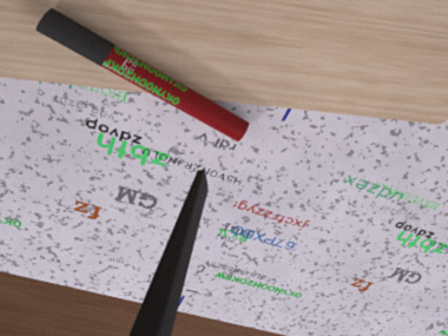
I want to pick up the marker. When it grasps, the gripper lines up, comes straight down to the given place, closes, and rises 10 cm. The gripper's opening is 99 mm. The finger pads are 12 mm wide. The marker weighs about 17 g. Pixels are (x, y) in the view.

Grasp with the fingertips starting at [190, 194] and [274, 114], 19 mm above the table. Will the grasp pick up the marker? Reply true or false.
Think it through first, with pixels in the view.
Way in: clear.
Between the pads: nothing. They close 3 mm short of it.
Answer: false
